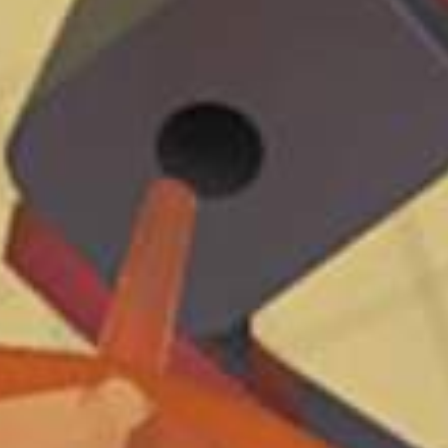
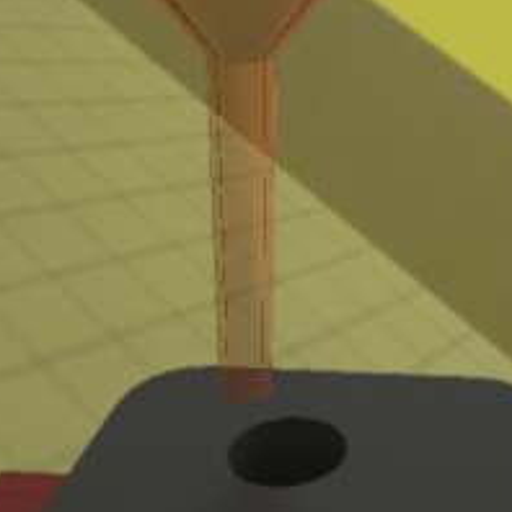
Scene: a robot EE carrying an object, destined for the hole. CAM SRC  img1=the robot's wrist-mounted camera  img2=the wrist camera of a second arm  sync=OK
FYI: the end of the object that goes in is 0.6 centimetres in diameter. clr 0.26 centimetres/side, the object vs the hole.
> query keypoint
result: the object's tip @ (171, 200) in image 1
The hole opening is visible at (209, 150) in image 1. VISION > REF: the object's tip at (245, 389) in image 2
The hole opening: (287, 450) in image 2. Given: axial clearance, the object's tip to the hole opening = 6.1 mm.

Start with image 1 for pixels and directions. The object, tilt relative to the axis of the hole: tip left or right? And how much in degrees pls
0°
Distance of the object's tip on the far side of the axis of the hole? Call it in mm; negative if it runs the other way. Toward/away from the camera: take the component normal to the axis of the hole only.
3.1
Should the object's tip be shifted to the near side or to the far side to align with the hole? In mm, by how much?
3.1 mm to the near side
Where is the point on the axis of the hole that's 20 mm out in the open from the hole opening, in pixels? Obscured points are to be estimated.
(186, 254)
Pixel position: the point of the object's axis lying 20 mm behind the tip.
(142, 314)
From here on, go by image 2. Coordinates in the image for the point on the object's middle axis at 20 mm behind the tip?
(243, 189)
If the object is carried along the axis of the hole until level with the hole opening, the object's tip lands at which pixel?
(246, 446)
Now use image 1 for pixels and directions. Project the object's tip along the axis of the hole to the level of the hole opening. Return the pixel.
(178, 171)
